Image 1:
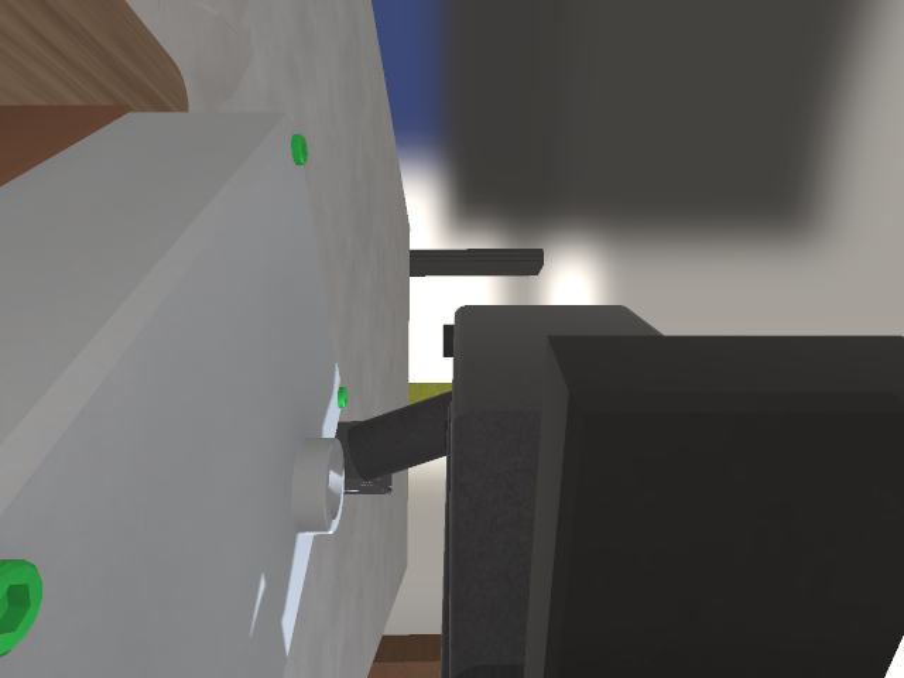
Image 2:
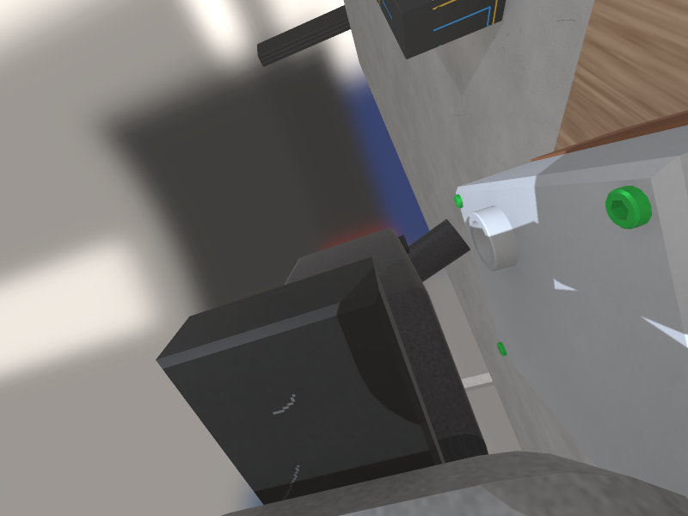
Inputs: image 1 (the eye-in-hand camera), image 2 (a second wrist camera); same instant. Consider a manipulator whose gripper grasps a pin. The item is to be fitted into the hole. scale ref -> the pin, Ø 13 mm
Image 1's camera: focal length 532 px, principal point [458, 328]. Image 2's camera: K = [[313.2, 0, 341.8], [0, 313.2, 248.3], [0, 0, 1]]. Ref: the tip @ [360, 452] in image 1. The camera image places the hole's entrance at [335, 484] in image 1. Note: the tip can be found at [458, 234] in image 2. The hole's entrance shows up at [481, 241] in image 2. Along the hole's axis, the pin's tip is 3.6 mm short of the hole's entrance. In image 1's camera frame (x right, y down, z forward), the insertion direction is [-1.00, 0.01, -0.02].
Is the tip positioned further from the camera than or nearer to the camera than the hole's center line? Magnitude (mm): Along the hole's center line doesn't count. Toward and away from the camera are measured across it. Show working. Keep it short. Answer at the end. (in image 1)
Image 1: tip at [360, 452], hole at [335, 484]
Image 2: tip at [458, 234], hole at [481, 241]
Let g be the gap along the axis, d the offset away from image 1's camera, and s the offset downward in image 1
s ≈ -6.5 mm
In image 1 it looks 5.1 mm out along the axis: 0.98 g + 0.2 d + 0.01 s = 5.1
In image 2 it looks -4.7 mm across the axis (down is positive): -0.9 d - 0.43 s = -4.7
Solving: g = 3.6 mm, d = 8.3 mm
Answer: Further, 8.3 mm
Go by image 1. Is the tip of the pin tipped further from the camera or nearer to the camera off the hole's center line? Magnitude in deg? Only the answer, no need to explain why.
Further, 12 degrees
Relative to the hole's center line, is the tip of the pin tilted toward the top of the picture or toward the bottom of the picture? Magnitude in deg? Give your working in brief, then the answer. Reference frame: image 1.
Tip at [360, 452]
10 mm back along its center line: [402, 438]
If it were straight, that would be at [405, 452]
The difference has a component of 13.2 px toward the top of the picture
At about 4.61 px/mm, that's 13.2 / 4.61 = 2.9 mm
Its tail end leans asin(2.9 / 10) = 17° that way, so its tip points toward the bottom of the picture
Answer: Down, 17 degrees
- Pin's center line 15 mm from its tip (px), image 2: [421, 260]
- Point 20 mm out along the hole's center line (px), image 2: [416, 261]
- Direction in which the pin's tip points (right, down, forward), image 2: [0.76, -0.59, -0.28]
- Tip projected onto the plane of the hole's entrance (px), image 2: [469, 230]
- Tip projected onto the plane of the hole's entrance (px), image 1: [344, 453]
